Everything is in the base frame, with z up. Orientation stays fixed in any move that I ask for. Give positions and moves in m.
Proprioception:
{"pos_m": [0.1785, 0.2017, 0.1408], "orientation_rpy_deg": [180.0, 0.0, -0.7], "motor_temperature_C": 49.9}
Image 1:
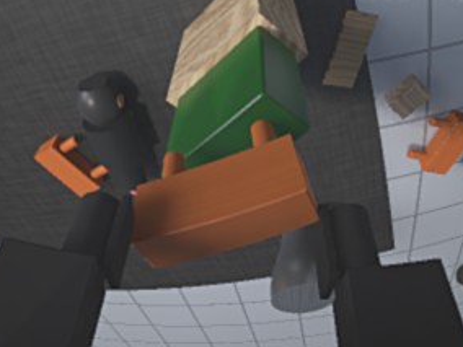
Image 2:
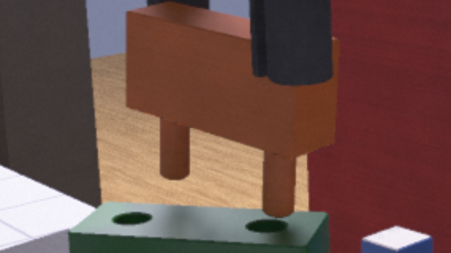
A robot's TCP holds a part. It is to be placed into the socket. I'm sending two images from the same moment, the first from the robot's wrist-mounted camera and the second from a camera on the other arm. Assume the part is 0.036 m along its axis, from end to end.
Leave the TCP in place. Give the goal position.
[0.1785, 0.2017, 0.1408]
